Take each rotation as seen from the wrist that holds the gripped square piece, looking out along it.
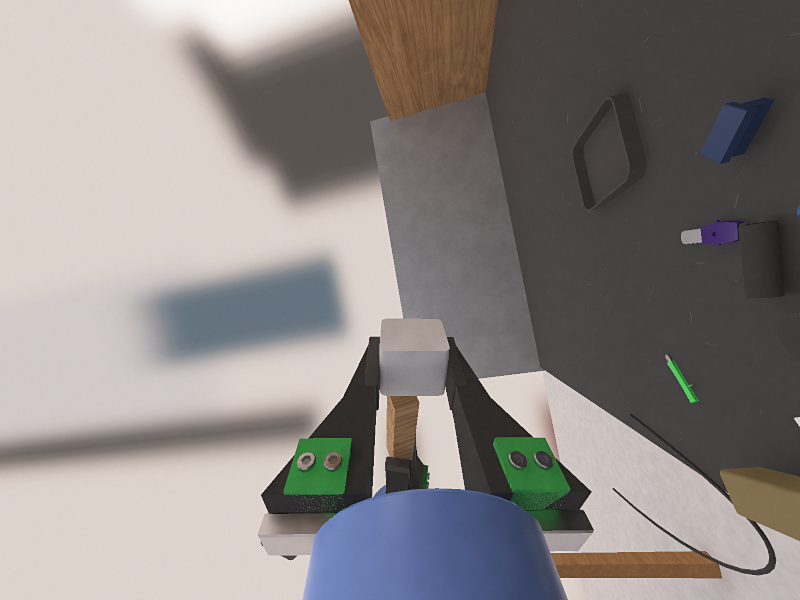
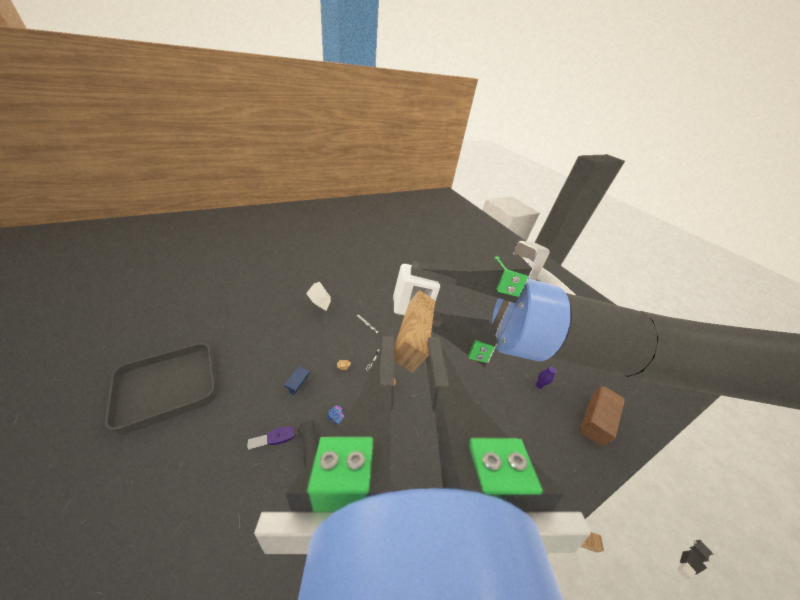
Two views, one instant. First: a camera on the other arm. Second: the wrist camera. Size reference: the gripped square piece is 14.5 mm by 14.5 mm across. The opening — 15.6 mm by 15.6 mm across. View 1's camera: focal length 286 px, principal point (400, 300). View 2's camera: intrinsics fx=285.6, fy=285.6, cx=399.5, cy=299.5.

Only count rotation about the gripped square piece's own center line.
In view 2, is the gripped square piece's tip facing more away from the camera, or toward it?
Away
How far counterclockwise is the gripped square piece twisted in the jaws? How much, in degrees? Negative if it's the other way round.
-30
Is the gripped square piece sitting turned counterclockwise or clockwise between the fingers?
Clockwise
